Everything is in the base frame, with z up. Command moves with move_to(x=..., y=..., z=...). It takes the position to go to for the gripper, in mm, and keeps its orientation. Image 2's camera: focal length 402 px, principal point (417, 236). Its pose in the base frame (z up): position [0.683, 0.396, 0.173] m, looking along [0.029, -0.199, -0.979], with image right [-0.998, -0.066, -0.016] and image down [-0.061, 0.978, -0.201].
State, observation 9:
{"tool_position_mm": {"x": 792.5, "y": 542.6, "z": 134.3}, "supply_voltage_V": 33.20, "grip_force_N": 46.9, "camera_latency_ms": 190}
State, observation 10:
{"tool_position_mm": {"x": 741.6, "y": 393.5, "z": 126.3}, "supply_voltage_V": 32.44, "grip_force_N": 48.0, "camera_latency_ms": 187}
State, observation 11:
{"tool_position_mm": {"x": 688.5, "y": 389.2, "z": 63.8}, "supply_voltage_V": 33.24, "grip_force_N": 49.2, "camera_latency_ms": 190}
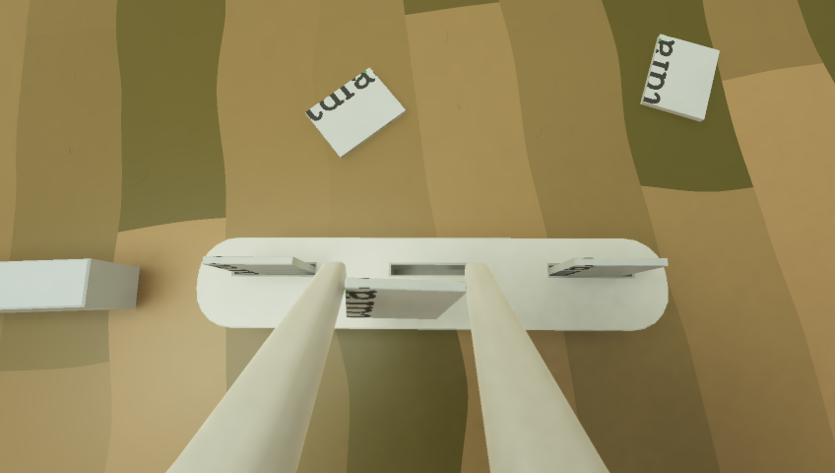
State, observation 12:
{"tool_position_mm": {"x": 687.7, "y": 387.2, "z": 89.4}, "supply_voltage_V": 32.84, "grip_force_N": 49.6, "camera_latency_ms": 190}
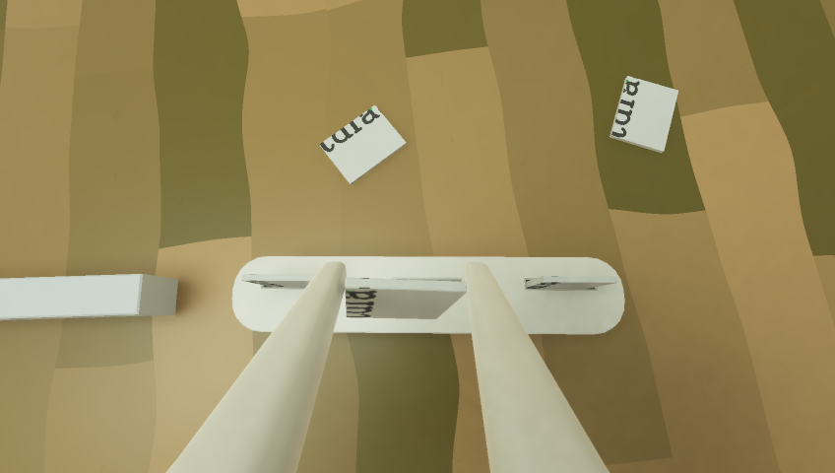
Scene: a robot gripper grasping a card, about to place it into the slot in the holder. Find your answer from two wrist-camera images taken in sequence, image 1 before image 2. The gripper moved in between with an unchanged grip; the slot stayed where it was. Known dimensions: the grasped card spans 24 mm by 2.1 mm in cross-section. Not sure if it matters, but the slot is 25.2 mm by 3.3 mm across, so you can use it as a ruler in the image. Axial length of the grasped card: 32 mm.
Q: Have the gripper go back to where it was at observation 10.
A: move_to(x=741.6, y=393.5, z=126.3)

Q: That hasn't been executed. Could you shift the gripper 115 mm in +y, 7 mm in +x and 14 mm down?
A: move_to(x=694.7, y=502.2, z=75.4)
